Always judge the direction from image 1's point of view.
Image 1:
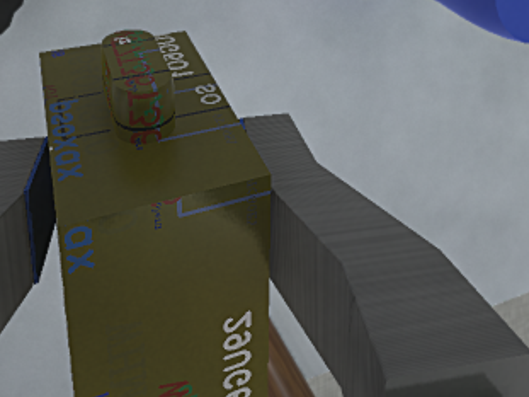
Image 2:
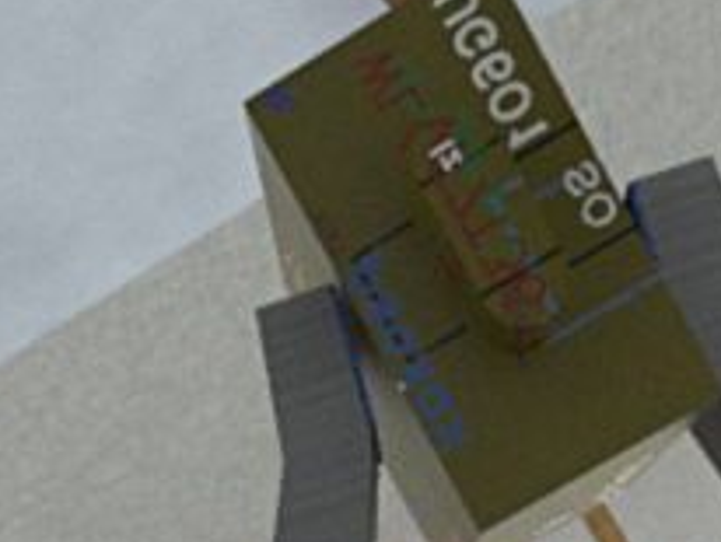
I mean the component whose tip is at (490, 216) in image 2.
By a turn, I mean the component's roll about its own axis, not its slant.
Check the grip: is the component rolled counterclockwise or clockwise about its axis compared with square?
Counterclockwise
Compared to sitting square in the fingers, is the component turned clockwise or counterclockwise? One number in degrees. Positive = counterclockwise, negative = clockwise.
13
